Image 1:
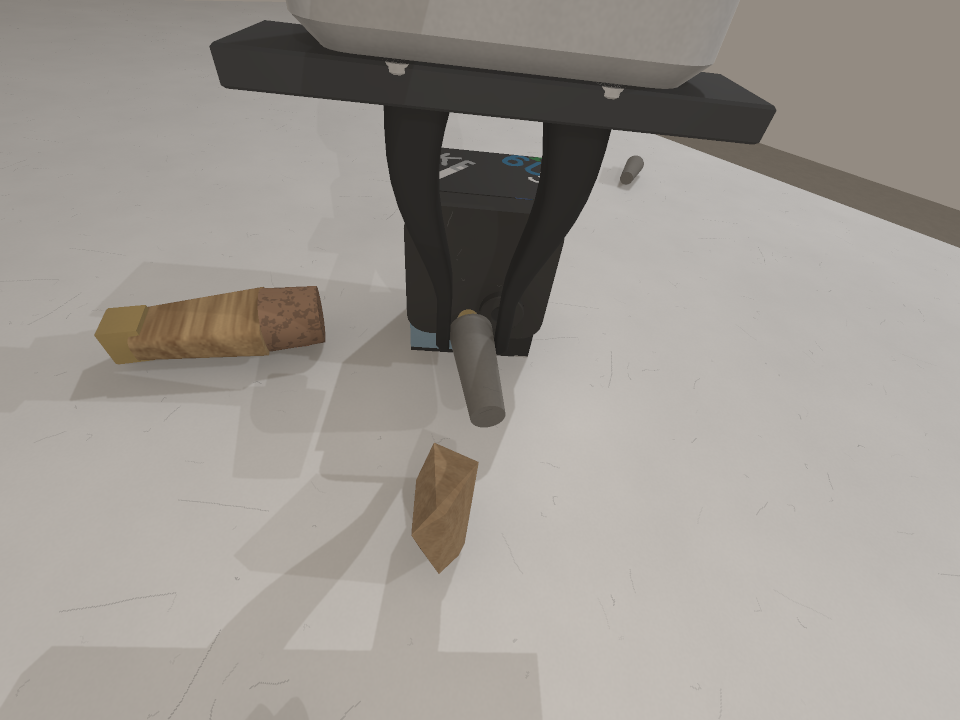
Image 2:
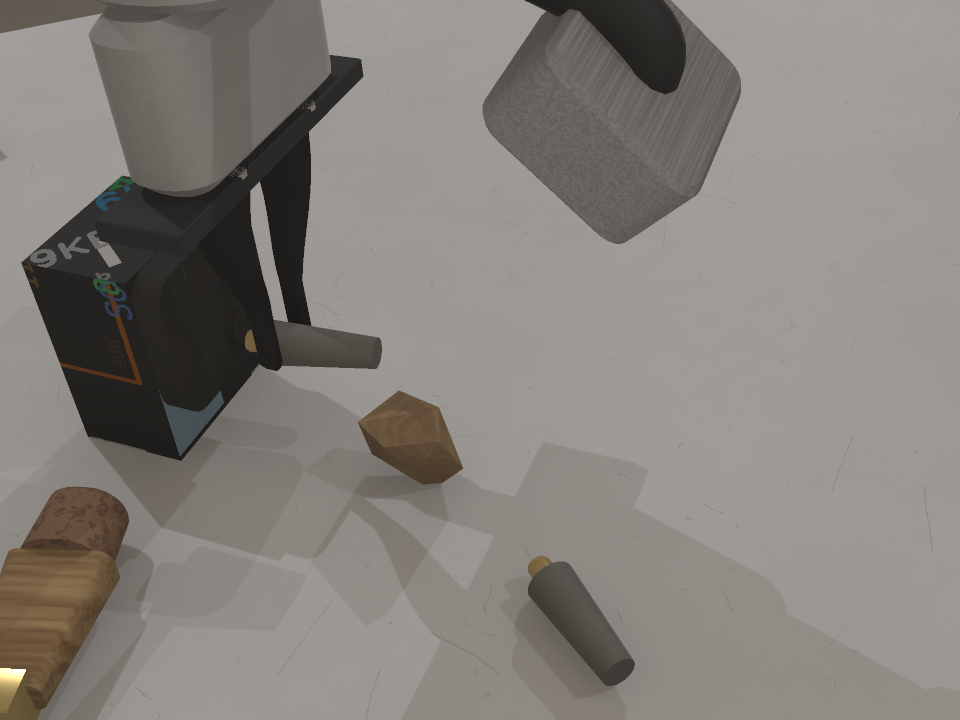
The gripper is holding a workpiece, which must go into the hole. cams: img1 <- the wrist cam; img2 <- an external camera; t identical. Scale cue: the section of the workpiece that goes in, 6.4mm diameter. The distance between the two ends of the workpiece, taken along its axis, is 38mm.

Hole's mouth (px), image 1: [501, 314]
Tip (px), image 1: [467, 316]
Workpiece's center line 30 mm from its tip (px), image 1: [482, 391]
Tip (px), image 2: [249, 340]
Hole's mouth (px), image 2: [250, 323]
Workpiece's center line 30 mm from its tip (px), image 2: [348, 350]
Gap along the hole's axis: 7 mm
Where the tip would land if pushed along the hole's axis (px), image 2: [226, 335]
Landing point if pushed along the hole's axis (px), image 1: [467, 301]
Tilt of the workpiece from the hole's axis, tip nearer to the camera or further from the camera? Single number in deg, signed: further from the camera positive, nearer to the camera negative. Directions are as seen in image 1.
-1
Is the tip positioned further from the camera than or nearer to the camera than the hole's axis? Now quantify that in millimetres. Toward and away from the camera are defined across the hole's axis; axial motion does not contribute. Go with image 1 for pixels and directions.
Nearer, 6 mm
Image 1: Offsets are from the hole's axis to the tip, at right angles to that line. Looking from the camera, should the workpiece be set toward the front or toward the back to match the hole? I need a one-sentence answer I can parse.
It should be set toward the back.
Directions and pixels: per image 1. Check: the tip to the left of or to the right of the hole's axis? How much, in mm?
Left, 11 mm
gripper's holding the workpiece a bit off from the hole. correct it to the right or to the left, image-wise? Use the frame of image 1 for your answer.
to the right
